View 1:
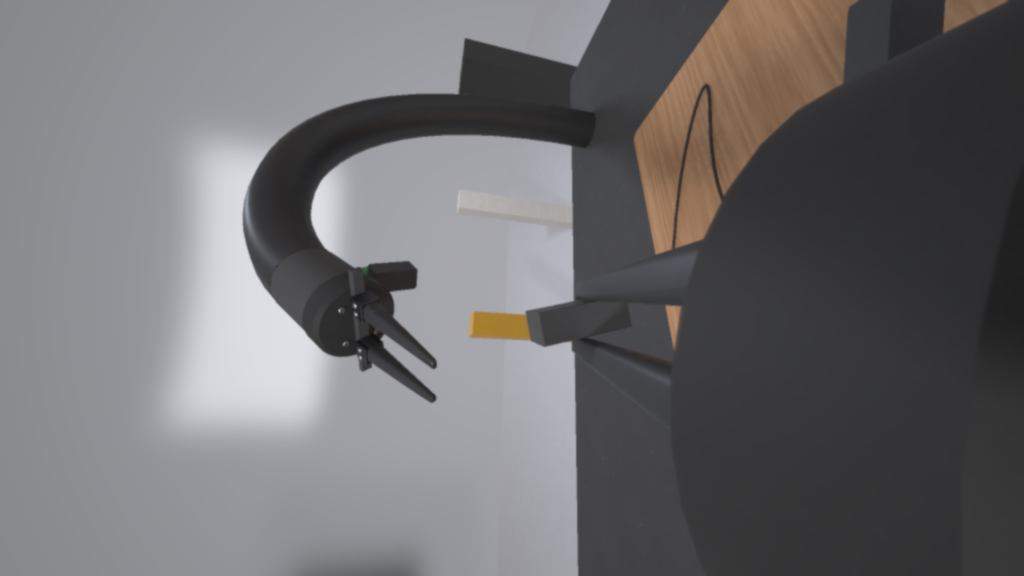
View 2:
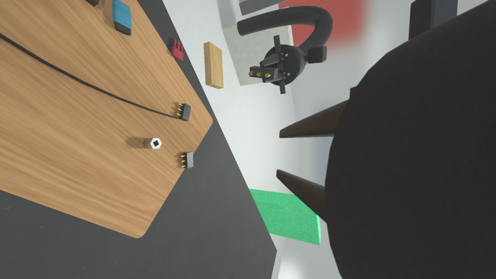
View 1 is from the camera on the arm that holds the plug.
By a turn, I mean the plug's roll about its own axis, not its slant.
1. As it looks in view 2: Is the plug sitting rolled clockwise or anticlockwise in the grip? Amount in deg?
clockwise, 15°

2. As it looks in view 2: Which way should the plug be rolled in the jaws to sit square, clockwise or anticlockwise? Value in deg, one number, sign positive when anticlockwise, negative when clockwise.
+15

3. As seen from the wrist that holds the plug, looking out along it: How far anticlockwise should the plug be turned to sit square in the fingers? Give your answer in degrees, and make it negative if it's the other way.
-15

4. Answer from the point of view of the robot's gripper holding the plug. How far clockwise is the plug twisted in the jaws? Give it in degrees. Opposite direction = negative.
-15
